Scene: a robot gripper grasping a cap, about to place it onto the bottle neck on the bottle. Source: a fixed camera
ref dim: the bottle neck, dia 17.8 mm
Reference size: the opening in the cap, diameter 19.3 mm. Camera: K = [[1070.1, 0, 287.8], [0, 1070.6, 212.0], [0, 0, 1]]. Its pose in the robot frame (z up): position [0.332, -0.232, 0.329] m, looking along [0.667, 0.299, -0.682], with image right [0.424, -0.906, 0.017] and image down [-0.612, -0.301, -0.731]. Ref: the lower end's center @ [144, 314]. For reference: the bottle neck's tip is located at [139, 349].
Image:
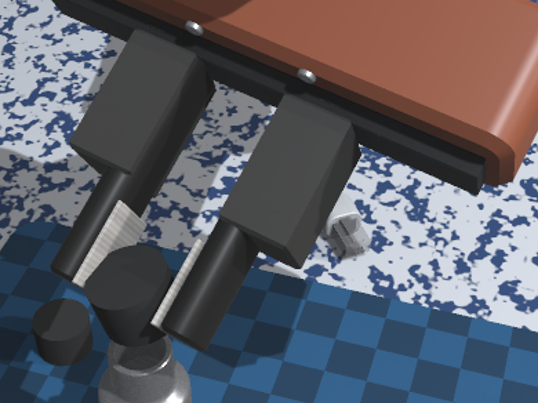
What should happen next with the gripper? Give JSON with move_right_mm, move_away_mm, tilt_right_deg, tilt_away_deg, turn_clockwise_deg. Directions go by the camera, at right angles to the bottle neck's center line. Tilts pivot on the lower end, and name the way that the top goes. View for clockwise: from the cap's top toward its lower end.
{"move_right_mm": -2.2, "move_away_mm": 1.4, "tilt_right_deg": 14, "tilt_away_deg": -1, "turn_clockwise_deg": 0}

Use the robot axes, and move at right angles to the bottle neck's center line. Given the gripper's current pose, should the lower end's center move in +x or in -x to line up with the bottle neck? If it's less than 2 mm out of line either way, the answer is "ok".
ok

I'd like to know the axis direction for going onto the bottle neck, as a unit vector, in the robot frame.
[0.00, 0.00, -1.00]

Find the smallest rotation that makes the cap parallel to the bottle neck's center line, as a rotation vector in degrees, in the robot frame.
[12, 7, 0]

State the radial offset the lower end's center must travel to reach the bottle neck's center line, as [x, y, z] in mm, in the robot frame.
[-0.2, 2.6, 0.0]

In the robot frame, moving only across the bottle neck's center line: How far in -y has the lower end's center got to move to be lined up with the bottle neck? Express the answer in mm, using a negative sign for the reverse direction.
-2.6
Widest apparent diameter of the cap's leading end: 84 px
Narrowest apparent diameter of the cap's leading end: 58 px
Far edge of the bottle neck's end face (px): [137, 325]
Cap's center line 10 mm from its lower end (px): [132, 289]
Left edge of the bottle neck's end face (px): [107, 353]
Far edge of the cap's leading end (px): [140, 285]
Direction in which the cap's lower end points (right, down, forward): [0.22, 0.70, 0.68]
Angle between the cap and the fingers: 67 deg
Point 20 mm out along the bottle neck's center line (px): [133, 300]

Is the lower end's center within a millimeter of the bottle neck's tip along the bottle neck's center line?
No
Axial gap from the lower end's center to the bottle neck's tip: 15.5 mm
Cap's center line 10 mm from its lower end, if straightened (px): [141, 288]
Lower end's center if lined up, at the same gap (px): [135, 311]
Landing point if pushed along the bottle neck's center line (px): [148, 352]
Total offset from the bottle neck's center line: 2.6 mm
